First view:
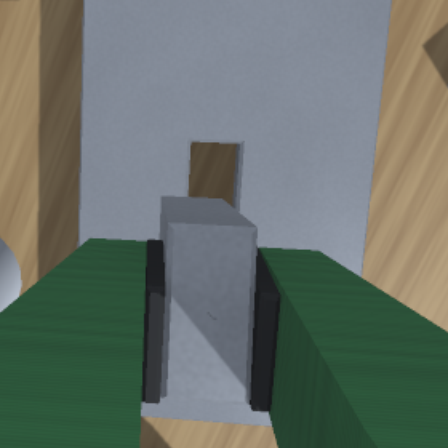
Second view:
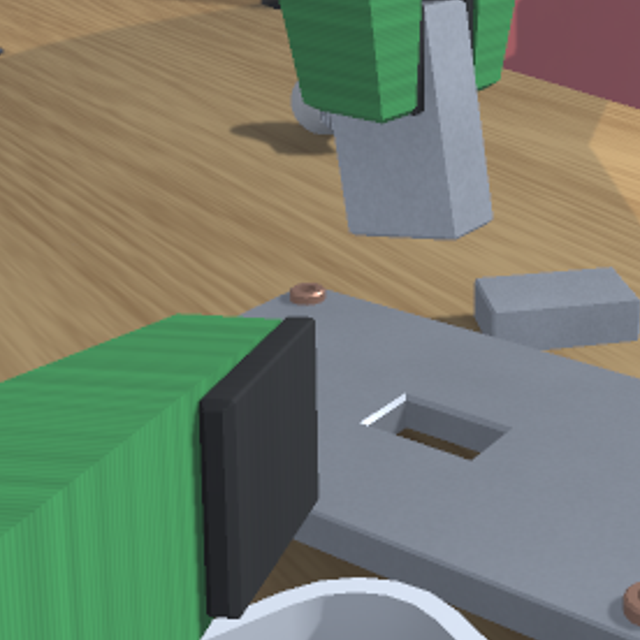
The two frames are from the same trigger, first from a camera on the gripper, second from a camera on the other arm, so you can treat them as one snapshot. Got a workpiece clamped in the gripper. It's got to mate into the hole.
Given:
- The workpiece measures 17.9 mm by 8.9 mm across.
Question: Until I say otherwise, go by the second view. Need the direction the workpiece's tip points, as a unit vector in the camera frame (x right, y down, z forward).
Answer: [0.11, 0.97, 0.20]
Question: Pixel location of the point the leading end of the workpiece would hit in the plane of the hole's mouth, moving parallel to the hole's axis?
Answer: (421, 448)
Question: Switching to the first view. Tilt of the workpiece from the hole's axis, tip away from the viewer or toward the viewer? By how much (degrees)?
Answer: away, 9 degrees
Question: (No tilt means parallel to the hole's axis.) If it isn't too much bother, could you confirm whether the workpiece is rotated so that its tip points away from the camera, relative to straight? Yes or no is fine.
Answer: Yes
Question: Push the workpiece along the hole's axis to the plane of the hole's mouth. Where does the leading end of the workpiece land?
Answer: (179, 197)
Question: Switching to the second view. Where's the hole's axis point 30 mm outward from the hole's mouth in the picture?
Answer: (436, 238)
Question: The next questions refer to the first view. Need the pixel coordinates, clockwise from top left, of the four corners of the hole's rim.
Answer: (191, 142), (240, 144), (234, 234), (186, 232)
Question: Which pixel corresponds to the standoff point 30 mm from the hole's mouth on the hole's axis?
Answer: (231, 237)
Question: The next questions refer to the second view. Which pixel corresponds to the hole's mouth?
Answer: (436, 425)
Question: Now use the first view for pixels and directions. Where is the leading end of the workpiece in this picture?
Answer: (188, 256)
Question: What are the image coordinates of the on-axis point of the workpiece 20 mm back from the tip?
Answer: (200, 289)
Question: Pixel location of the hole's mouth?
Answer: (212, 189)
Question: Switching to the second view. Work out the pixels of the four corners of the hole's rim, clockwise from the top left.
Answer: (367, 421), (406, 396), (506, 428), (470, 457)
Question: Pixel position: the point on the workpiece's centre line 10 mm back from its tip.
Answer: (411, 158)
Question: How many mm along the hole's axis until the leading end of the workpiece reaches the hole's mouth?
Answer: 33.7 mm
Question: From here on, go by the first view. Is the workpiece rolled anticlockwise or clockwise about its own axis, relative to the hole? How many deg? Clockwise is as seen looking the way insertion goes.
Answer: 0 degrees
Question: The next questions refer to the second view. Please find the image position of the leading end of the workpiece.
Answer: (421, 229)
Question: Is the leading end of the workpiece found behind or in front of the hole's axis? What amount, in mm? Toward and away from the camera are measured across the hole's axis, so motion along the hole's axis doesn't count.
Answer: in front, 6.5 mm
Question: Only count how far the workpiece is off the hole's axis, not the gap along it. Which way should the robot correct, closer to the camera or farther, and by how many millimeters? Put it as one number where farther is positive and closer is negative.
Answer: +6.5 mm
